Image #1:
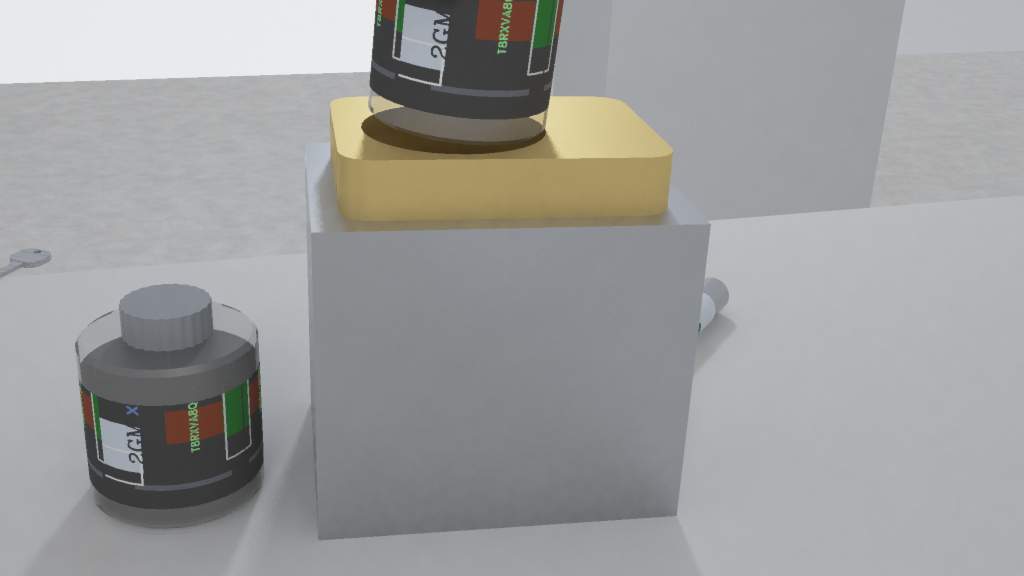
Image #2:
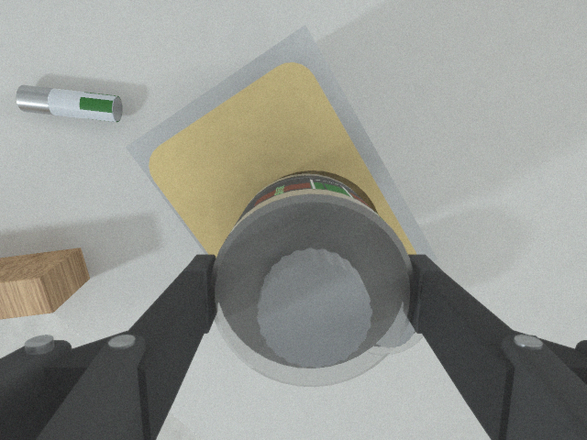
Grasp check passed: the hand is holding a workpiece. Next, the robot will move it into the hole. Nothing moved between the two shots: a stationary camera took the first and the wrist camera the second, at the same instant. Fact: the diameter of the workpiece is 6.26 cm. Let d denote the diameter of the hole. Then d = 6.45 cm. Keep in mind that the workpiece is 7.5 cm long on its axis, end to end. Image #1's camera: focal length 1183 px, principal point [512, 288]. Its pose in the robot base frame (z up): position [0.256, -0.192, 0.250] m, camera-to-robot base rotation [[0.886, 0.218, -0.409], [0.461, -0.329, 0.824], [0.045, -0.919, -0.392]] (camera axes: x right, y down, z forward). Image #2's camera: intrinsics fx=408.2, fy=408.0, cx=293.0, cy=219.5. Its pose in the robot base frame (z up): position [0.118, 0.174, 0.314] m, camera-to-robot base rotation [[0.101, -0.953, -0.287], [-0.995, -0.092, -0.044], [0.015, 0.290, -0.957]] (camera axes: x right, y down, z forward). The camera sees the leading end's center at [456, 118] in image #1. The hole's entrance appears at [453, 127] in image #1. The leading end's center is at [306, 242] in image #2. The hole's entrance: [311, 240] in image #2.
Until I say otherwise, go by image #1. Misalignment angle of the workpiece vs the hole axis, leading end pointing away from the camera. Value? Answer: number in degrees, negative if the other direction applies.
+1

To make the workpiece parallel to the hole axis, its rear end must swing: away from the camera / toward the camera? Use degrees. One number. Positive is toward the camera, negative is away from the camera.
-1

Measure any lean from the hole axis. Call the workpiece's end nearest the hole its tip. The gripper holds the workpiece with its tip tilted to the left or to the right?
The tip is tilted to the left.

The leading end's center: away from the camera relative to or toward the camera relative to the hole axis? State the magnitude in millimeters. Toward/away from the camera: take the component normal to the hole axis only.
away, 2.4 mm

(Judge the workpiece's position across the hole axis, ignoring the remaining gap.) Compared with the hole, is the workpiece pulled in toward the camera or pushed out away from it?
Pushed out
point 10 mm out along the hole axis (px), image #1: [454, 99]
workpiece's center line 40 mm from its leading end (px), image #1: [469, 3]
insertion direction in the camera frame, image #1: [-0.04, 0.92, 0.39]
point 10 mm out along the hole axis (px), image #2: [312, 248]
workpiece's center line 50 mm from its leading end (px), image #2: [310, 282]
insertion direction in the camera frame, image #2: [-0.02, -0.29, 0.96]
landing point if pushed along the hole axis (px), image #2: [305, 240]
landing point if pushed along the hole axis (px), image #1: [456, 125]
